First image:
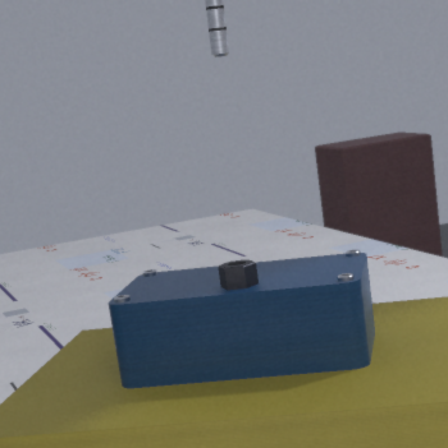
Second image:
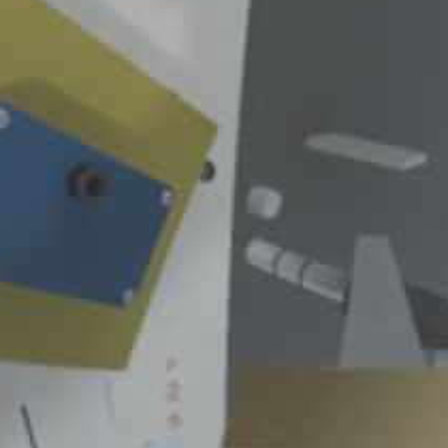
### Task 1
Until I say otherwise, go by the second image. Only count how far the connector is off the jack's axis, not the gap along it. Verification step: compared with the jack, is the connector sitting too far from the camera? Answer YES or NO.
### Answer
NO
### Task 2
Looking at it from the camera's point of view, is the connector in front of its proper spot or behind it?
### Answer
front
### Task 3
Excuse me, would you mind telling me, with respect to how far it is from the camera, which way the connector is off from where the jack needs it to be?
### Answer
Too near the camera
